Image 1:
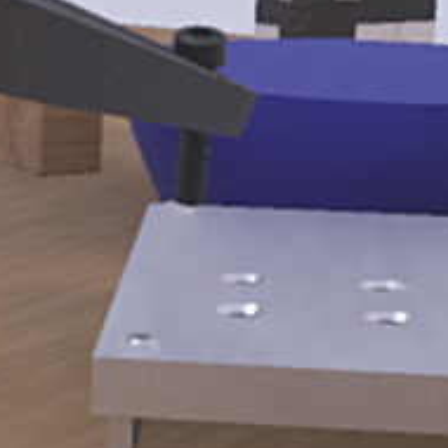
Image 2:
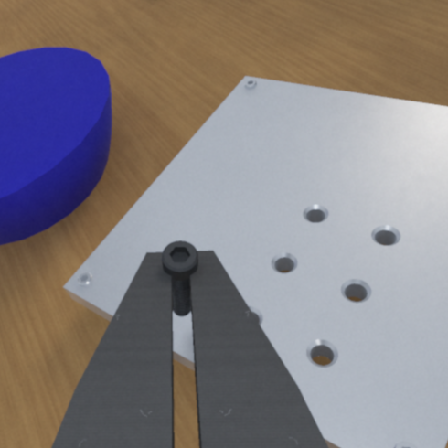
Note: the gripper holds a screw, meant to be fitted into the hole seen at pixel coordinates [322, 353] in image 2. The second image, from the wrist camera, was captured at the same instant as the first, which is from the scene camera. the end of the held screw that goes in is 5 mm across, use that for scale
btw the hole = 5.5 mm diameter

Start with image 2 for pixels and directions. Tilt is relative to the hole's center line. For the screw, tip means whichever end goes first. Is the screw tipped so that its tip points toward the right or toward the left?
Its tip points toward the left.

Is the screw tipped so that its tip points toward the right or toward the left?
Its tip points toward the left.

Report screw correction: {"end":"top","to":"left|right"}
{"end":"top","to":"left"}

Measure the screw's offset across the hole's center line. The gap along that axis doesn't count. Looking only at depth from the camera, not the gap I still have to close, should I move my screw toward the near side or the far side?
Toward the near side.

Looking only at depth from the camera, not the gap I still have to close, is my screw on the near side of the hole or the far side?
It's on the far side.

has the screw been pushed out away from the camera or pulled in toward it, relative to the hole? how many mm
pushed out away from the camera, 14.4 mm

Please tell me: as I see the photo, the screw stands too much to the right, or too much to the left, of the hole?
Too much to the left

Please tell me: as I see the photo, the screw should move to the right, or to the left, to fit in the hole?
To the right

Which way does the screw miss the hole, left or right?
left

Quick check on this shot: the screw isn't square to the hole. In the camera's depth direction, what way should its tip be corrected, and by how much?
Toward the camera, 6.6°

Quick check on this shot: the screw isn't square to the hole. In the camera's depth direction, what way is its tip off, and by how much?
Away from the camera, 6.6°

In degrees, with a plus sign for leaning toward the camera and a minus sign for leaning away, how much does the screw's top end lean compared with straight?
+6.6°
